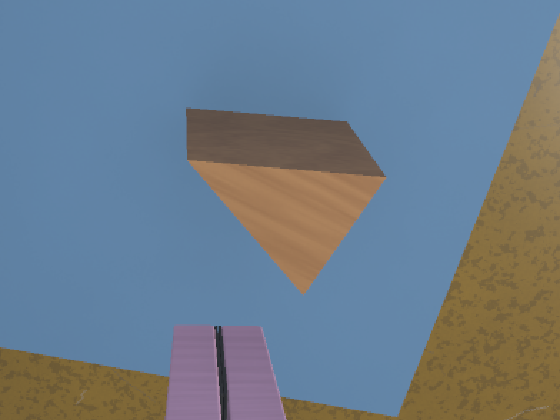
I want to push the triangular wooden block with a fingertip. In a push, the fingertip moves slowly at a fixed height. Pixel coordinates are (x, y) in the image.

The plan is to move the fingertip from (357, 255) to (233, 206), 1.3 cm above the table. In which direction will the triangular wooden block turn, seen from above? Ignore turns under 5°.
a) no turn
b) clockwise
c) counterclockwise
b
